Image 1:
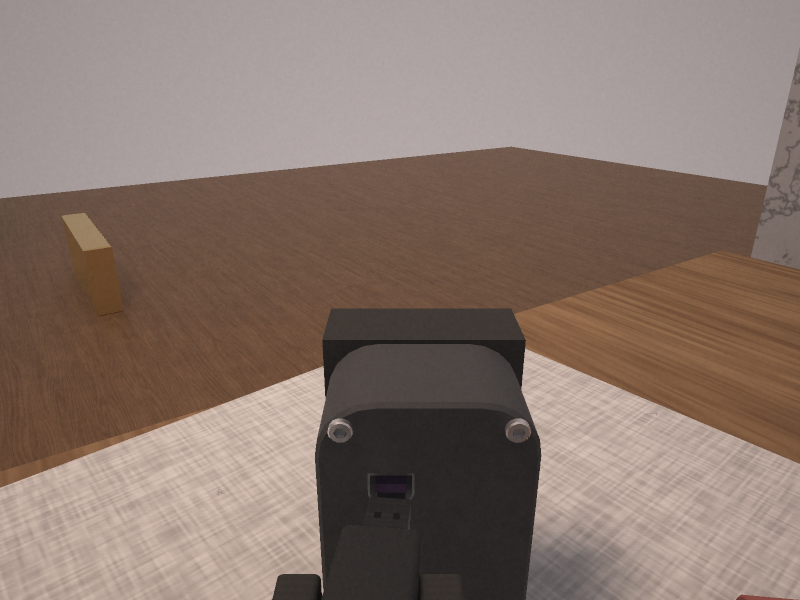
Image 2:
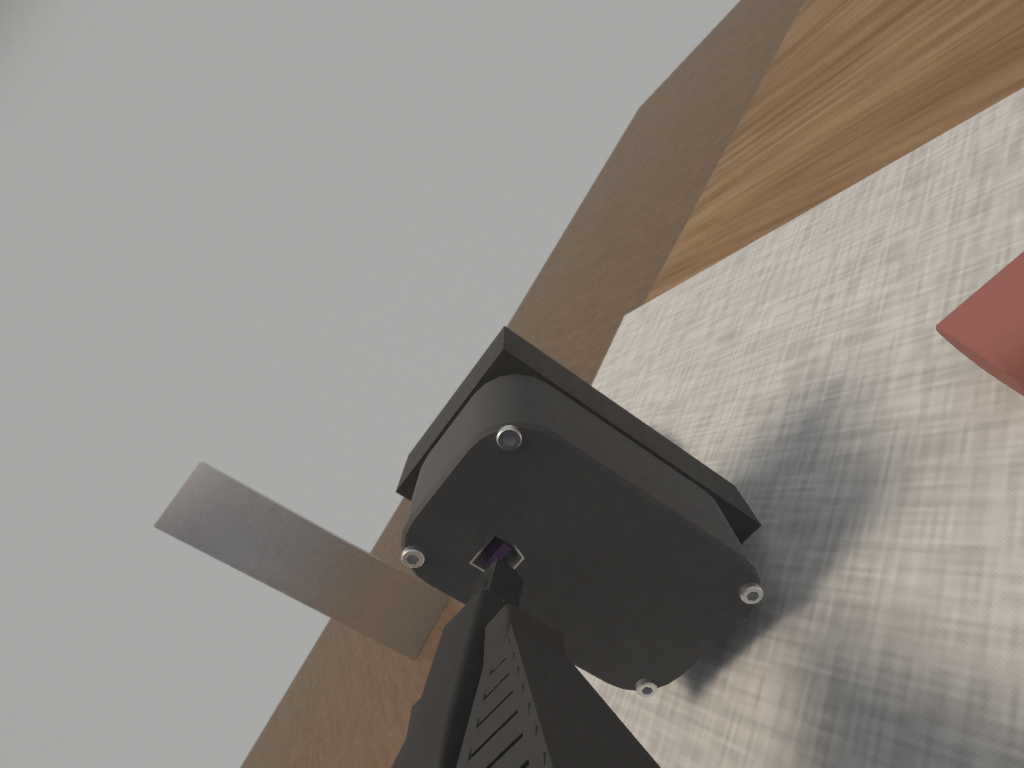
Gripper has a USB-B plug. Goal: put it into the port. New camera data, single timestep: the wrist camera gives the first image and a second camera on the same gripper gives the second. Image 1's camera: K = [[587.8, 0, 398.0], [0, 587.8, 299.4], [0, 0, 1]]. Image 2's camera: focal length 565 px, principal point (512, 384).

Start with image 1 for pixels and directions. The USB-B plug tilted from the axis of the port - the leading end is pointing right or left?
Right
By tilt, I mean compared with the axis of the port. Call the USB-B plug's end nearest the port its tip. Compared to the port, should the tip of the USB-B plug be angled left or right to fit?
Left.
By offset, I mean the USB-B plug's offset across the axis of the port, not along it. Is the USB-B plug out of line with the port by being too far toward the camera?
No
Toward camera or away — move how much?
0.7 mm toward the camera.
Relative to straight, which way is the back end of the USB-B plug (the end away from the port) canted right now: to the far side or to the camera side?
Camera side
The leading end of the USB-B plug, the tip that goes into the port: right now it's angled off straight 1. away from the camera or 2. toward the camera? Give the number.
1
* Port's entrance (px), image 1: (391, 490)
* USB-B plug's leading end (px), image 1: (390, 513)
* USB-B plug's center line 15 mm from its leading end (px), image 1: (380, 568)
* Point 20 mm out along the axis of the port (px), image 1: (389, 569)
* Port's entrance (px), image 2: (498, 558)
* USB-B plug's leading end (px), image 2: (501, 578)
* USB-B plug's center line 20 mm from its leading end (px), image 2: (481, 662)
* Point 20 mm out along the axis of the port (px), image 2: (496, 632)
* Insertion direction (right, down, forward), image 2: [0.00, -0.37, 0.93]
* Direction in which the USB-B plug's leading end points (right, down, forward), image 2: [0.15, -0.39, 0.91]
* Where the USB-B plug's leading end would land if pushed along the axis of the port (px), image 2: (501, 559)
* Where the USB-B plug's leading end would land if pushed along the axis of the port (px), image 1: (391, 493)
